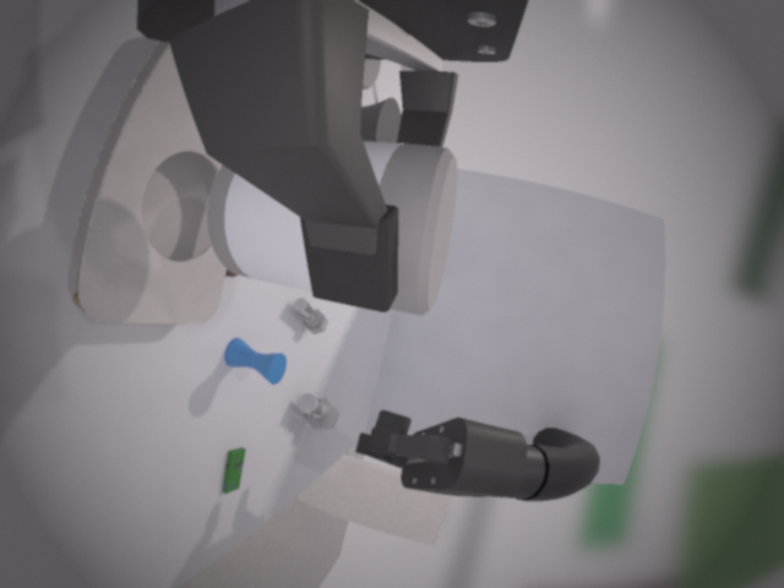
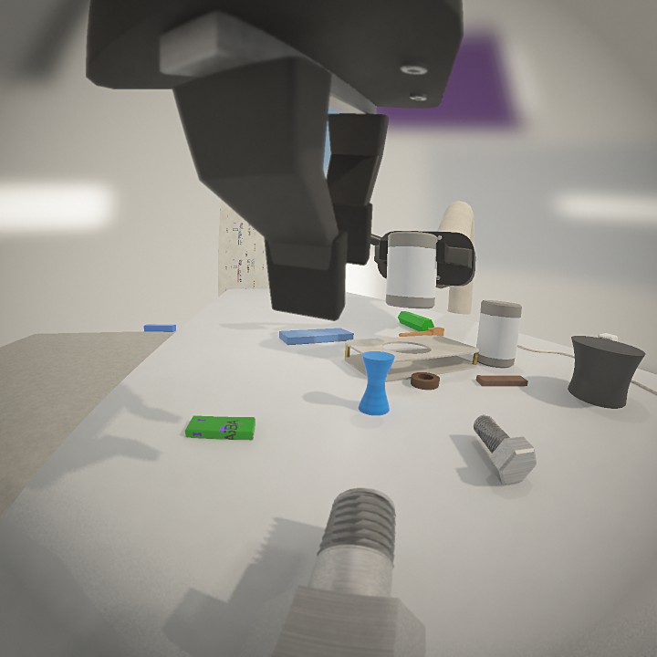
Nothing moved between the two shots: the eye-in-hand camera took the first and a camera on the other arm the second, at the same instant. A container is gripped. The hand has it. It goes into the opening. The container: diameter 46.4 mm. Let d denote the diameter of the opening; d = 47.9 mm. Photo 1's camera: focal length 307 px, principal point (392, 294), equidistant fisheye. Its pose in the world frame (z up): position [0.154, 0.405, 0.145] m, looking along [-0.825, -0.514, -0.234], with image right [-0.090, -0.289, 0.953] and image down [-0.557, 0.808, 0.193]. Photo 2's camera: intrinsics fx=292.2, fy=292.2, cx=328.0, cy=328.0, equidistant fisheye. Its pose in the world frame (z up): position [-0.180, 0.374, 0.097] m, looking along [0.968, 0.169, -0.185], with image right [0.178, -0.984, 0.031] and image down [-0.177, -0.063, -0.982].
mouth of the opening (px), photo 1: (188, 206)
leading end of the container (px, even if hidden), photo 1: (252, 210)
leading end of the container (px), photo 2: (409, 305)
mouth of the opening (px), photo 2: (406, 347)
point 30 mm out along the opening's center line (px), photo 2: (409, 316)
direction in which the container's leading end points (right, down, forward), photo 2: [-0.03, 0.98, 0.19]
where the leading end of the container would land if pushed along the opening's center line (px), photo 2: (406, 347)
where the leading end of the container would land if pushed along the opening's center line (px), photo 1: (187, 206)
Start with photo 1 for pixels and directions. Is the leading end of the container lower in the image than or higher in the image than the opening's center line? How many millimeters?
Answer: 0 mm
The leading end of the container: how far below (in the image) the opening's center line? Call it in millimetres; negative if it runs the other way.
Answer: 0
